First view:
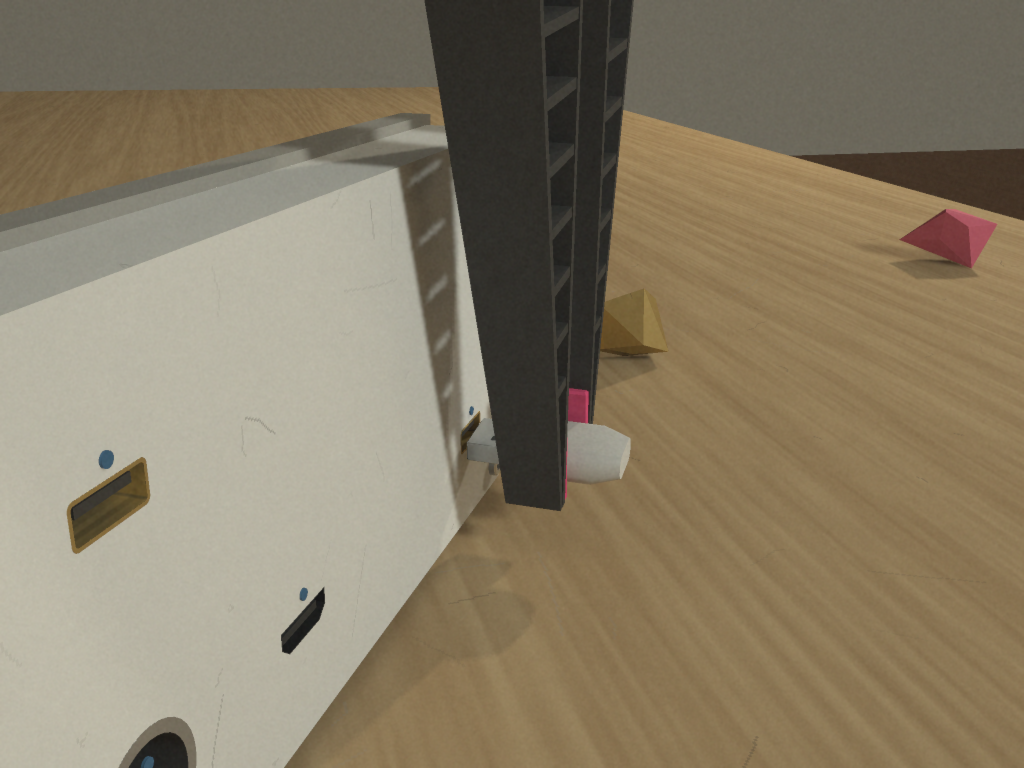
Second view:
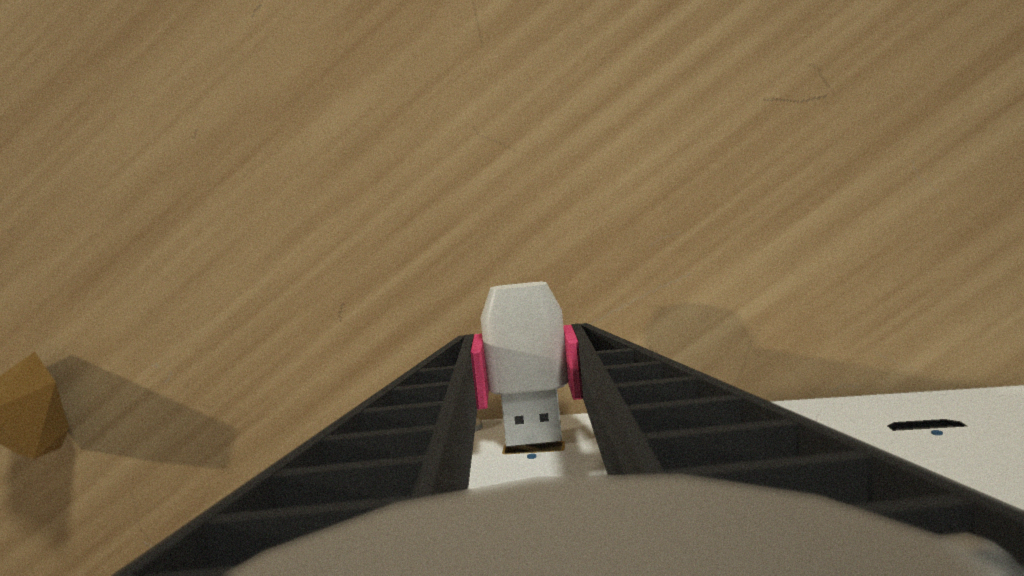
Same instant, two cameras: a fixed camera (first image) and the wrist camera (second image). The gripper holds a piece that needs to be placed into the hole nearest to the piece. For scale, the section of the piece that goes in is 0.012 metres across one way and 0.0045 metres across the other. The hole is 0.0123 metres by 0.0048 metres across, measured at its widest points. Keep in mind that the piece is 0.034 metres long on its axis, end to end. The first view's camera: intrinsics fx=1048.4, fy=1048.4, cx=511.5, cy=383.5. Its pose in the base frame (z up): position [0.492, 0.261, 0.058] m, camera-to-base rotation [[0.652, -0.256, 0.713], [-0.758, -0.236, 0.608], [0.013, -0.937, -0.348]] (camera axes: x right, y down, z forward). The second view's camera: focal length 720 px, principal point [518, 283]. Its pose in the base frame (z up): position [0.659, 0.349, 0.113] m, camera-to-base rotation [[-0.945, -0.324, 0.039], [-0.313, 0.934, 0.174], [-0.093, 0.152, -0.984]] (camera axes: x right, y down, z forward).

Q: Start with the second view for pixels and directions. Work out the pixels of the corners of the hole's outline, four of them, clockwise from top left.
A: [506, 445], [562, 441], [562, 450], [504, 453]
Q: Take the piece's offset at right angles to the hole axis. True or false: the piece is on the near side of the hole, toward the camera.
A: False
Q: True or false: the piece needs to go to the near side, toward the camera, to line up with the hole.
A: True
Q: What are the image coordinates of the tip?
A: [533, 440]
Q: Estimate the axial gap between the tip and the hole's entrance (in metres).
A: 0.0011 m
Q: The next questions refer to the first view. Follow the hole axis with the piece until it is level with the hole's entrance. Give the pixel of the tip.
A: [470, 437]
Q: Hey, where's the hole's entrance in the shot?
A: [470, 432]
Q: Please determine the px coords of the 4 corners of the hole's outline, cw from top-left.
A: [479, 412], [479, 432], [461, 452], [461, 432]
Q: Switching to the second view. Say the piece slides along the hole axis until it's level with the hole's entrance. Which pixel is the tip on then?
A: [534, 445]
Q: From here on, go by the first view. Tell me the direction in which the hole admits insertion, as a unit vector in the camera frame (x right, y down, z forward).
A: [-0.96, -0.11, 0.27]
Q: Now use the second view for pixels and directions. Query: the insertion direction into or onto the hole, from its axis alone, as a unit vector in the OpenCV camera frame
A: [0.10, 0.98, 0.14]
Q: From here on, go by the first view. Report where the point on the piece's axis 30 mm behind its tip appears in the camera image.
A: [607, 455]
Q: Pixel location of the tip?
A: [475, 438]
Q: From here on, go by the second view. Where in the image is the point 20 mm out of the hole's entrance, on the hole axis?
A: [524, 357]
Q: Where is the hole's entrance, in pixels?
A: [533, 447]
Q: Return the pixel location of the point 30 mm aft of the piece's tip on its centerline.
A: [520, 304]
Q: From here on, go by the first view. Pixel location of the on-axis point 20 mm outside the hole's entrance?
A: [557, 443]
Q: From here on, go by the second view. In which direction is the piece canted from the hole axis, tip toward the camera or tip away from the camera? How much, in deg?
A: 0 deg
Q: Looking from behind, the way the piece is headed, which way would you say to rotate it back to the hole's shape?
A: Clockwise.
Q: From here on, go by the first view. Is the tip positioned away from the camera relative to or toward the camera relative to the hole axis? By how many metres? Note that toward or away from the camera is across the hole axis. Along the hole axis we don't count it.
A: Away, 0.0005 m
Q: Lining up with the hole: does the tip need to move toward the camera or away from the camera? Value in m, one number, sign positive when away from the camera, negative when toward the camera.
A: -0.0005
